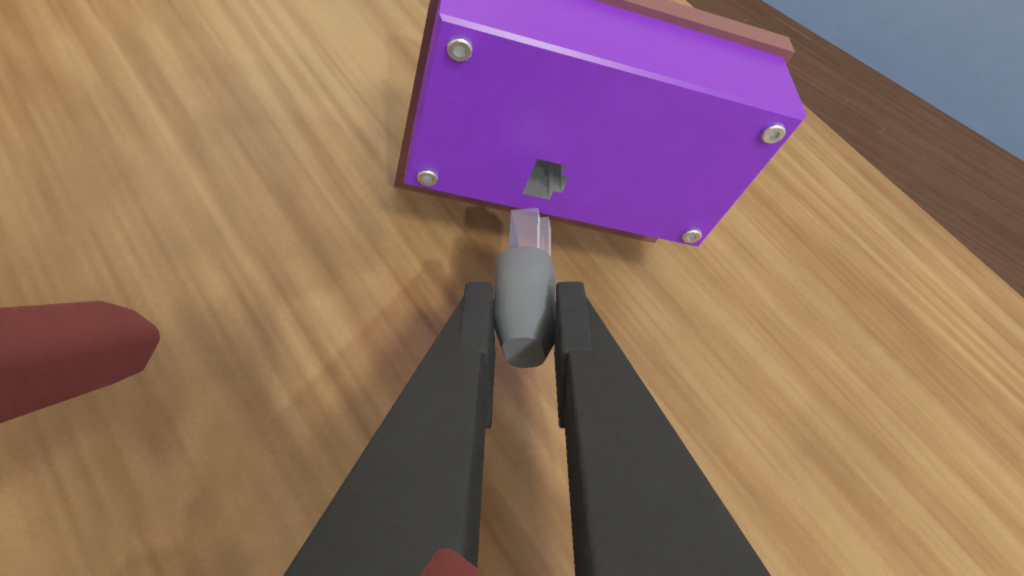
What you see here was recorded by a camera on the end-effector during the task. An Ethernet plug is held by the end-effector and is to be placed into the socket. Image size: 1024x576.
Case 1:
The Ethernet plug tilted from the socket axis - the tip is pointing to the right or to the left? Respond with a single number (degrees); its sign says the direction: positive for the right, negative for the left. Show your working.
Tip at [527, 225]
30 mm back along its center line: [524, 322]
If it were straight, that would be at [527, 326]
The difference has a component of 2.7 px to the left
At about 4.56 px/mm, that's 2.7 / 4.56 = 0.6 mm
Its tail end leans asin(0.6 / 30) = 1° that way, so its tip points to the right
So: 1
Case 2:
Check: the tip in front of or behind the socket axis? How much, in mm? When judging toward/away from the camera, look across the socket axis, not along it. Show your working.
Tip at [527, 225], socket at [543, 179]
Gap along the axis ≈ 11.1 mm
Pushed straight in, it lands at [528, 193]
Its miss has a component of 13.1 px away from the viewer
Scale that way ≈ 2.83 px/mm
Offset = 13.1 / 2.83 = 4.6 mm
So: behind, 4.6 mm
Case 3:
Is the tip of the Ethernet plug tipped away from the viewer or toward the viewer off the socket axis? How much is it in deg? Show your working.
Tip at [527, 225]
30 mm back along its center line: [524, 322]
If it were straight, that would be at [527, 326]
The difference has a component of 3.5 px toward the viewer
At about 2.49 px/mm, that's 3.5 / 2.49 = 1.4 mm
Its tail end leans asin(1.4 / 30) = 3° that way, so its tip points away from the viewer
So: away, 3 degrees
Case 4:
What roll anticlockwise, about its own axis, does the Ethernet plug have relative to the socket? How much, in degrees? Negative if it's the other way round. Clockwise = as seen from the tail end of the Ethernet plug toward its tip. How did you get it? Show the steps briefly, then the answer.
Across its tip, its midline runs from [510, 226] to [545, 223]
Matched to the socket, that would run from [511, 221] to [544, 229]
So it's rolled about 26° anticlockwise
So: 26
